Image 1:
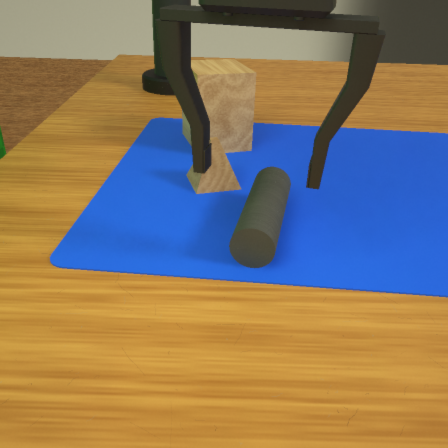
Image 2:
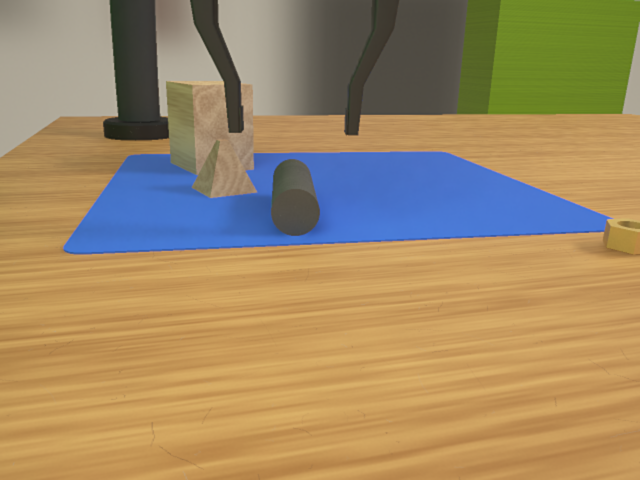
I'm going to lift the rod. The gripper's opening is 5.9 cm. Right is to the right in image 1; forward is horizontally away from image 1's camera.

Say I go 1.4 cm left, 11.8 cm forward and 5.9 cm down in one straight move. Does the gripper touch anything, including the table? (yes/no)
yes
